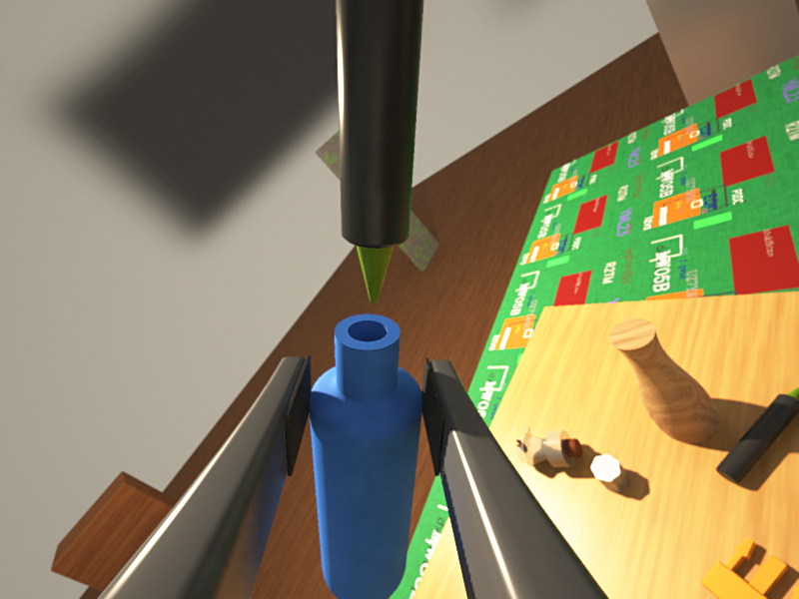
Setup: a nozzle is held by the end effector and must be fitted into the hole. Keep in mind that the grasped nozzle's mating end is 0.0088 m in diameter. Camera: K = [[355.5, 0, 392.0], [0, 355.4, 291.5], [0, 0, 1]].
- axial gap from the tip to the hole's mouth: 11.0 mm
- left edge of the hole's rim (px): [347, 330]
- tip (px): [373, 301]
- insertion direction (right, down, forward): [-0.04, 0.90, 0.44]
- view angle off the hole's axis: 57 degrees
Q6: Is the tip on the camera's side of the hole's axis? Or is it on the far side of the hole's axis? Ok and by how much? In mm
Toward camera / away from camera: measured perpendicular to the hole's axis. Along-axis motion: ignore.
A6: camera's side, 4.4 mm
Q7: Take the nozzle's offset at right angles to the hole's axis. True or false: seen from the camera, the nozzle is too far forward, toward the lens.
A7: True
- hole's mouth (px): [367, 330]
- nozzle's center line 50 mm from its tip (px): [379, 45]
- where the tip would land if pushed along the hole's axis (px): [373, 340]
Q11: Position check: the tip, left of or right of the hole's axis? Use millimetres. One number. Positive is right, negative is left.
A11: 1.4
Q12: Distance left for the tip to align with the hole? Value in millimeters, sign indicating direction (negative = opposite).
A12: 1.4
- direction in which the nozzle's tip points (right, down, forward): [-0.04, 0.90, 0.44]
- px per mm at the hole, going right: 3.9
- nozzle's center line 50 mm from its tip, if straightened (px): [379, 45]
